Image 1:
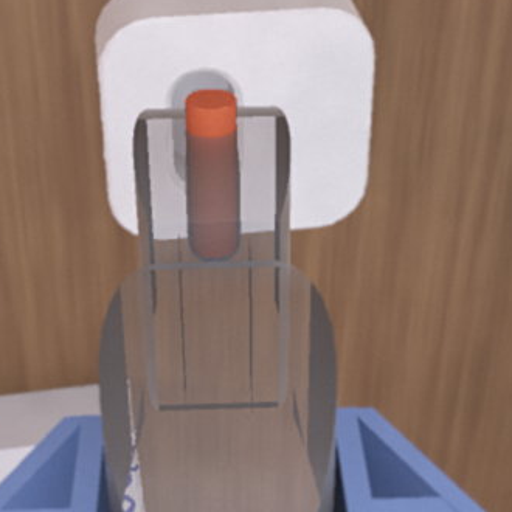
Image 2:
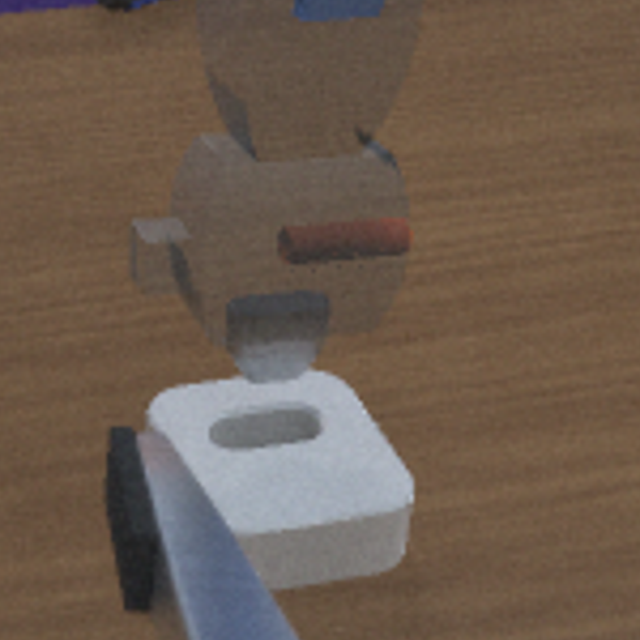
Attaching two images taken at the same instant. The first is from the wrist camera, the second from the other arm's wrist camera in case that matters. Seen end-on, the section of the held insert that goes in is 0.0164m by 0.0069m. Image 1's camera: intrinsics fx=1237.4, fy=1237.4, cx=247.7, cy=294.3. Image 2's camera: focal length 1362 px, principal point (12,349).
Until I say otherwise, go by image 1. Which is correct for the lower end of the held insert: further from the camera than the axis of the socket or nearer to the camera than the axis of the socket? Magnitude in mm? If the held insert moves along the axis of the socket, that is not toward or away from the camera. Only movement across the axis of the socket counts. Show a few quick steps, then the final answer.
Image 1: tip at (212,162), socket at (205,134)
Image 2: tip at (273,376), socket at (265,425)
Let g be the gap along the axis, d the offset away from image 1's camera, and s the offset to the right in image 1
s ≈ 0.1 mm
In image 1 it looks 3.9 mm out along the axis: 0.47 g + 0.88 d = 3.9
In image 2 it looks 7.9 mm out along the axis: 0.8 g - 0.32 d - 0.5 s = 7.9
Solving: g = 9.6 mm, d = -0.7 mm
Final answer: Nearer, 0.7 mm
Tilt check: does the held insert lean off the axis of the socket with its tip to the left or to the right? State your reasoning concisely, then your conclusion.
Tip at (212,162)
50 mm back along its center line: (218,384)
If it were straight, that would be at (268,397)
The difference has a component of 45.7 px to the left
At about 9.79 px/mm, that's 45.7 / 9.79 = 4.7 mm
Its back end leans asin(4.7 / 50) = 5° that way, so its tip points to the right
Final answer: Right
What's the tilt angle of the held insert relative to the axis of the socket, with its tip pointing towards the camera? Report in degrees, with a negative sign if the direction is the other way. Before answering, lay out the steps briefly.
If it were straight, the held insert would be seen about 30° from end-on
It's seen about 27° from end-on
Its back end leans 30 - 27 = 3° nearer to the camera, so its tip points further from the camera
Final answer: -3
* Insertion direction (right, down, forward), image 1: [-0.14, -0.57, 0.81]
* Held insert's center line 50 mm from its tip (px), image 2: (299,65)
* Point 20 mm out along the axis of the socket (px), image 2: (273,321)
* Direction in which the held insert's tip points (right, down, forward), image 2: [0.01, 0.89, 0.46]
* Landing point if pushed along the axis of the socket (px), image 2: (268,424)
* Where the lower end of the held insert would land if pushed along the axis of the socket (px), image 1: (204,129)
